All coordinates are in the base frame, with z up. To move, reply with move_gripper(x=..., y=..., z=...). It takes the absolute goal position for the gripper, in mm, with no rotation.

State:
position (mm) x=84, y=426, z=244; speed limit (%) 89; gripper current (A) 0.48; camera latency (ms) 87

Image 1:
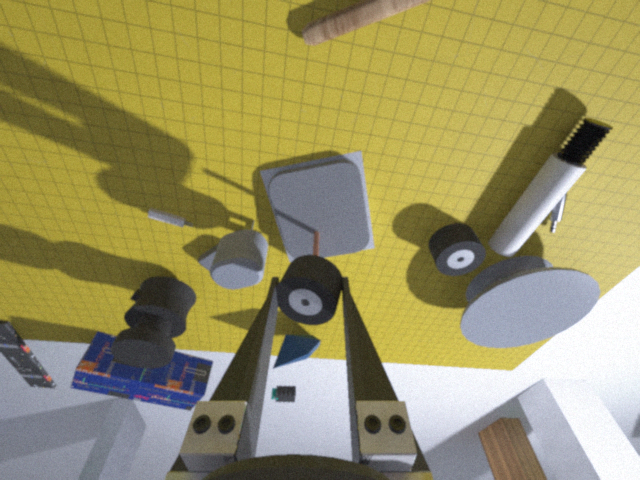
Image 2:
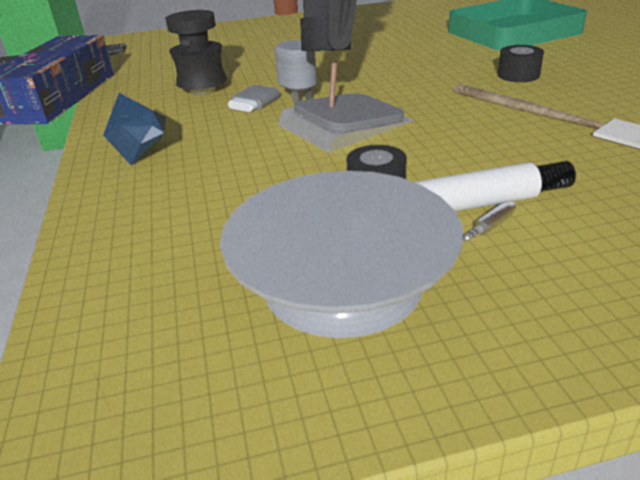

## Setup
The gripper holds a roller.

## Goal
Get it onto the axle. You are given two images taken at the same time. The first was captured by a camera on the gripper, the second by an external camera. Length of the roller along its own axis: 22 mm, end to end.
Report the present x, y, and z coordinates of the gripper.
x=84, y=426, z=244
